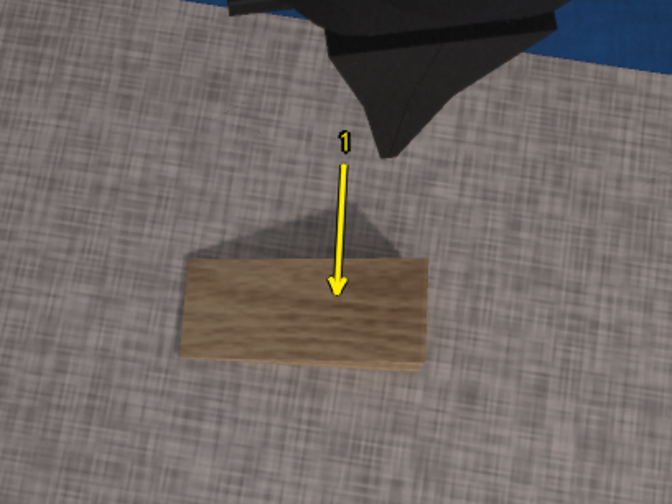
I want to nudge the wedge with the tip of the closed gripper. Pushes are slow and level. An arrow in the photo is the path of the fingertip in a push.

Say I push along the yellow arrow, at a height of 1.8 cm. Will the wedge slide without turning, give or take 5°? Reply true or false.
true
